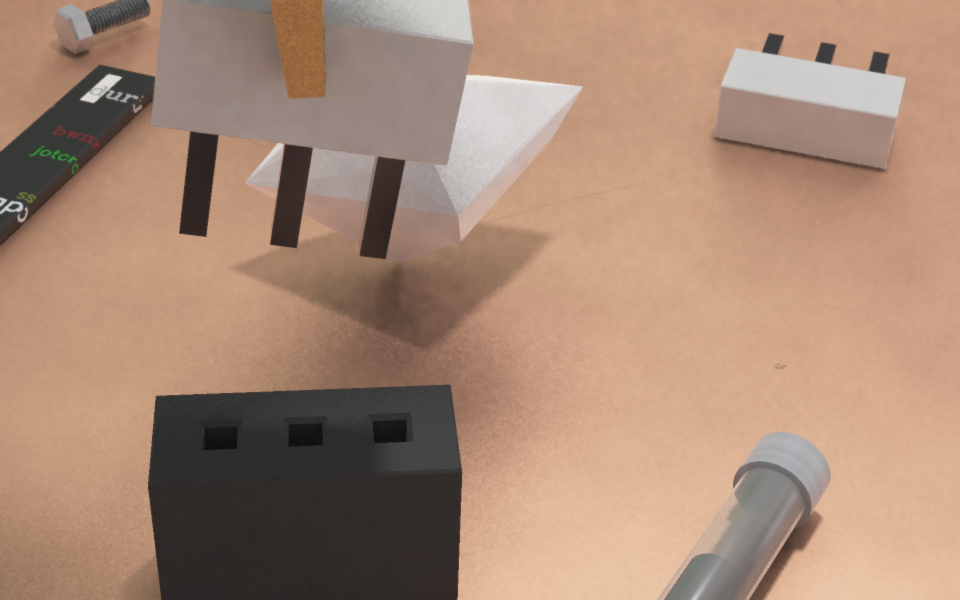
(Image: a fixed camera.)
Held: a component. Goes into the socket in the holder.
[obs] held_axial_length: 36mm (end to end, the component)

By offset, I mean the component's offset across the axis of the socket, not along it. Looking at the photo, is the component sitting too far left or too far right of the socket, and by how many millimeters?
Too far left, 1.8 mm
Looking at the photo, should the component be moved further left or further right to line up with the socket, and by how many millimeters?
Further right, 1.8 mm
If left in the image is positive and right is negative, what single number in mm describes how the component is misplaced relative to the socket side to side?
+1.8 mm
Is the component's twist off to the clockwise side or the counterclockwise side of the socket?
clockwise
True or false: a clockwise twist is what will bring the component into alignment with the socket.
False
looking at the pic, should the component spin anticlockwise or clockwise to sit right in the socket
anticlockwise
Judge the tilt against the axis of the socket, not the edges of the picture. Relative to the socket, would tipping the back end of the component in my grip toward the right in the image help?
No
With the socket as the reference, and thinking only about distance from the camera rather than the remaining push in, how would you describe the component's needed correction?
Closer to the camera
